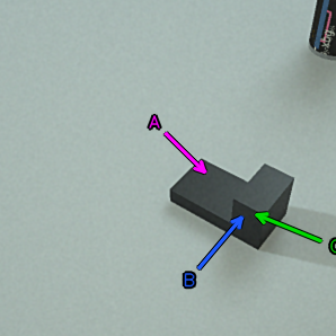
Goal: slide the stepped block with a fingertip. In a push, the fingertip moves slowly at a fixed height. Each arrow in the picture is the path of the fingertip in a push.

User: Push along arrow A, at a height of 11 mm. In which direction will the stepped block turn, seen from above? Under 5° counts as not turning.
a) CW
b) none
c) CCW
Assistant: b
